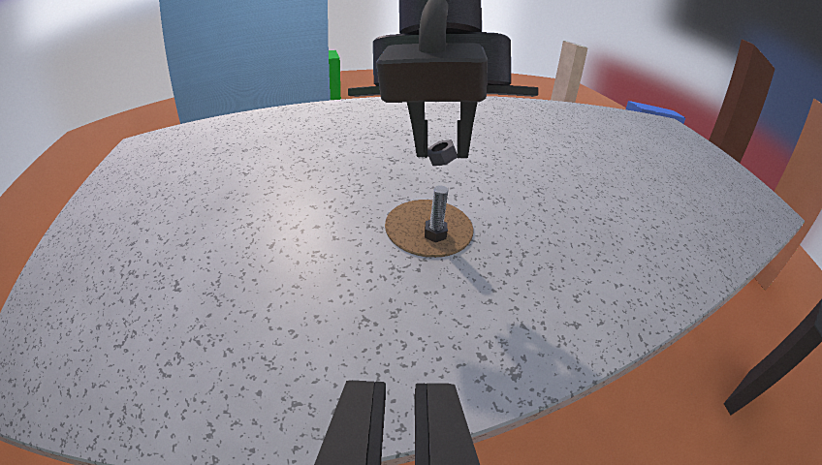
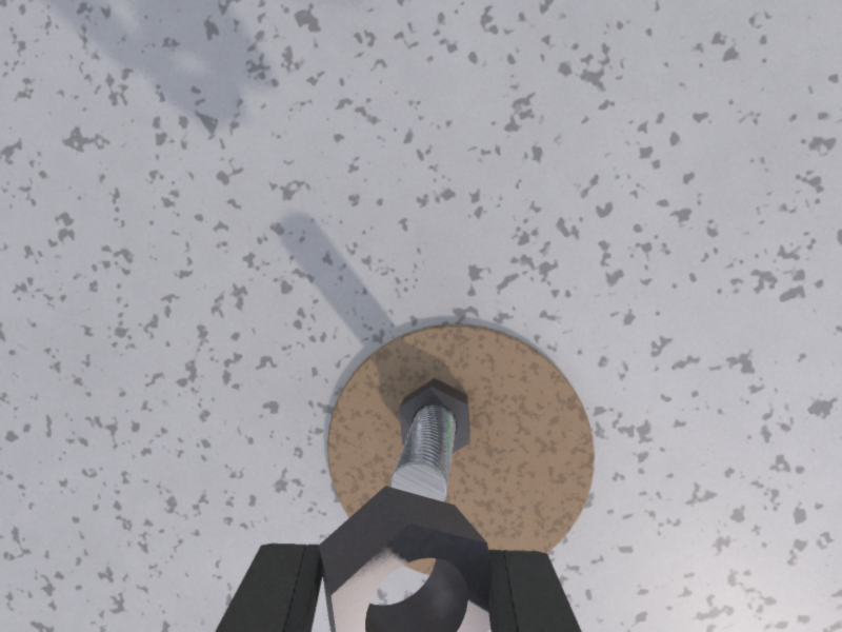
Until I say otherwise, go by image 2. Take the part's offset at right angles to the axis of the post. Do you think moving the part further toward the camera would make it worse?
Yes
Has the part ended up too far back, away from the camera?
No
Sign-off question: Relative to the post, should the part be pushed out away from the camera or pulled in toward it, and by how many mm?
Out away from the camera, 5 mm
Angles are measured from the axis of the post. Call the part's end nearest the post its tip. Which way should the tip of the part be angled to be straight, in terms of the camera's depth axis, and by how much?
Toward the camera, 8°
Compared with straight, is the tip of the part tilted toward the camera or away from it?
The tip is tilted 8° away from the camera.
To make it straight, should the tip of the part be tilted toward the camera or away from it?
The tip should be tilted 8° toward the camera.
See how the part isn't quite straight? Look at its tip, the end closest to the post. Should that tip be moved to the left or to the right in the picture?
Right
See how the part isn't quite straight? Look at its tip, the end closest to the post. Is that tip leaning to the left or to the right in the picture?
Left
